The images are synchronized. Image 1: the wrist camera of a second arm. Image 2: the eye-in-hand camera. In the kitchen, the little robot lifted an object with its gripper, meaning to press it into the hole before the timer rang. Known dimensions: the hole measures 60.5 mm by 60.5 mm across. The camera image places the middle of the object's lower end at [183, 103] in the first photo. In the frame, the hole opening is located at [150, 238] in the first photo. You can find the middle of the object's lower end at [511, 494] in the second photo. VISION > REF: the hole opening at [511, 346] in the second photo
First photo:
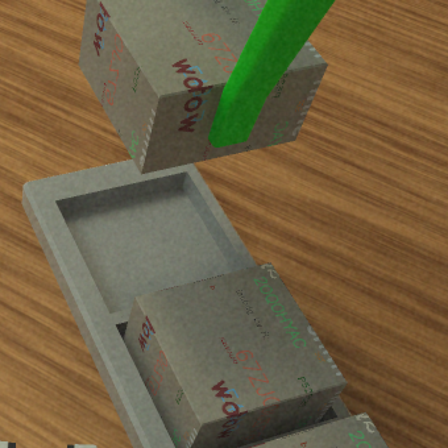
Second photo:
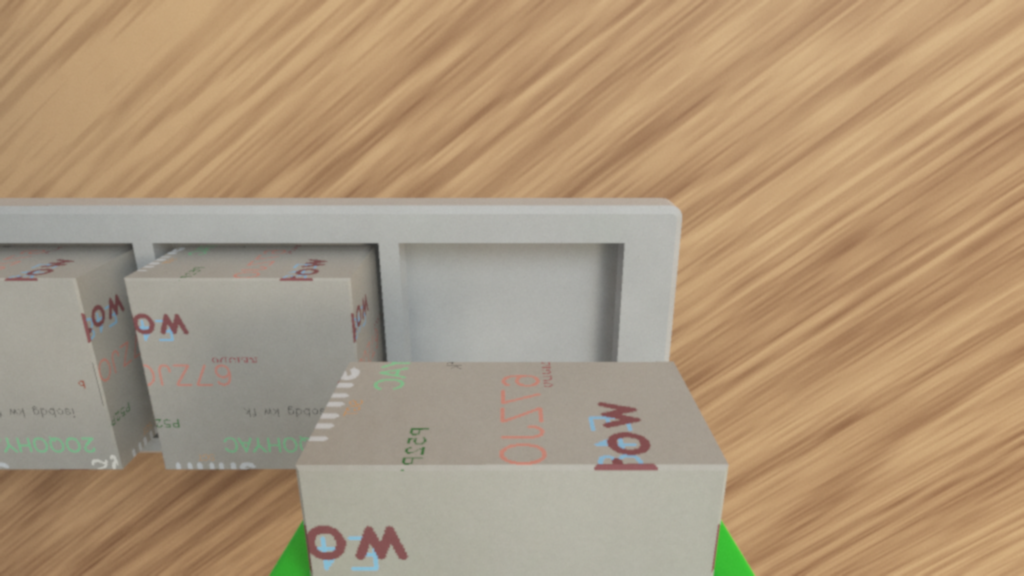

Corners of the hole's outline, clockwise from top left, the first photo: [55, 200], [186, 171], [252, 277], [110, 313]
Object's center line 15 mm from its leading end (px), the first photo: [193, 64]
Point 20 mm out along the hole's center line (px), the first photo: [160, 202]
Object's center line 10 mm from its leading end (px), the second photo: [511, 532]
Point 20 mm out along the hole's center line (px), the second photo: [511, 379]
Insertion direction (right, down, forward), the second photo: [0.00, -0.34, 0.94]
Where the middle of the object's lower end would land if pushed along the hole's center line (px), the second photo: [511, 340]
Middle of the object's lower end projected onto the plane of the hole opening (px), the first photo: [147, 238]
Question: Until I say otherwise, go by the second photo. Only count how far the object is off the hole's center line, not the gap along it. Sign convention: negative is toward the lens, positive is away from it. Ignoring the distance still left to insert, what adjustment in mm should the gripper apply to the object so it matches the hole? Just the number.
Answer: 2
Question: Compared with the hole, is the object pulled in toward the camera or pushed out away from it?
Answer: Pulled in
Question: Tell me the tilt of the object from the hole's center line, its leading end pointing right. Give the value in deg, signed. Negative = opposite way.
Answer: 0
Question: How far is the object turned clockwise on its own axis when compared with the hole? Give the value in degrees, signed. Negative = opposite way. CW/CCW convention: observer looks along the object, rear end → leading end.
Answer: 0
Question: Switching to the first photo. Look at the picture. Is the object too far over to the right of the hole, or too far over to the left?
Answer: left
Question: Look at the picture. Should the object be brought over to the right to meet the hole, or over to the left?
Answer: right
